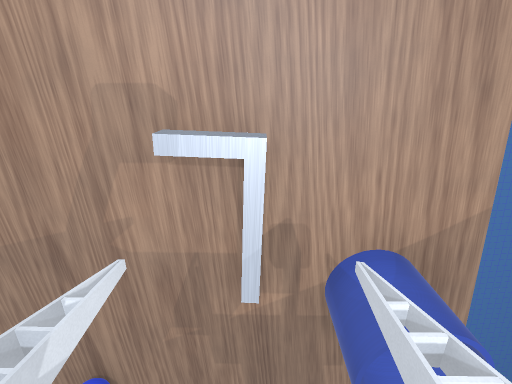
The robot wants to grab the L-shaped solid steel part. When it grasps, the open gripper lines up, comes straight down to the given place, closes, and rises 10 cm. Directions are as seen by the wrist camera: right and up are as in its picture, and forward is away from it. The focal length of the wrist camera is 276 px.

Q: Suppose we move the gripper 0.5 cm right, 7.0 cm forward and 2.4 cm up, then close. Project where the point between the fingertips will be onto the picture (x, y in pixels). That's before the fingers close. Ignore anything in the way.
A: (252, 206)

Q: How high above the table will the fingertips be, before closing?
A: 3.0 cm

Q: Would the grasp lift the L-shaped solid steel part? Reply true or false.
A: false

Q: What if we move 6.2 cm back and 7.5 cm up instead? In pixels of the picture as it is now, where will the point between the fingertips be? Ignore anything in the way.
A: (224, 27)

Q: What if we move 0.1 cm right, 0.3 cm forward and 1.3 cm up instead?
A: (243, 237)

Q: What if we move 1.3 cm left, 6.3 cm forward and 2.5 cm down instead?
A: (226, 276)
